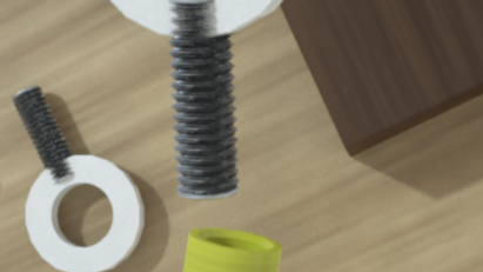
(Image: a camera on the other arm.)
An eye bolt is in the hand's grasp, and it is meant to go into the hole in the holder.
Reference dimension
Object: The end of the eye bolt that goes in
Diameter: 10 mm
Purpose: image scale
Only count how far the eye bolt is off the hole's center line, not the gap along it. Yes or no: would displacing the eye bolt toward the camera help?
No
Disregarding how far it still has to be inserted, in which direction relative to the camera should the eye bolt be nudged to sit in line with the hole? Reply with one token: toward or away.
away
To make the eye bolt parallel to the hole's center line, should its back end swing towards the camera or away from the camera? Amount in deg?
5° away
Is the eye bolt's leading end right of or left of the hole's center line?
Left
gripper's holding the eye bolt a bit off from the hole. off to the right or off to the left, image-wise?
to the left
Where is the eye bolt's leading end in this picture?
(208, 192)
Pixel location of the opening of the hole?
(235, 239)
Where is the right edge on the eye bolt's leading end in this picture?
(238, 191)
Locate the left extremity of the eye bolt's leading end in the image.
(177, 193)
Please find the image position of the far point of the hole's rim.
(236, 232)
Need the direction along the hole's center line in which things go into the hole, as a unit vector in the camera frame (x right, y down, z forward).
[-0.15, 0.95, 0.28]
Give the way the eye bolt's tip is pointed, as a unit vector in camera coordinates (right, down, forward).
[0.05, 0.93, 0.36]
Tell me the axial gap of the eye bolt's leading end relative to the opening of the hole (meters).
0.0081
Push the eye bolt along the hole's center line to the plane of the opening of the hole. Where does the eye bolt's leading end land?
(200, 242)
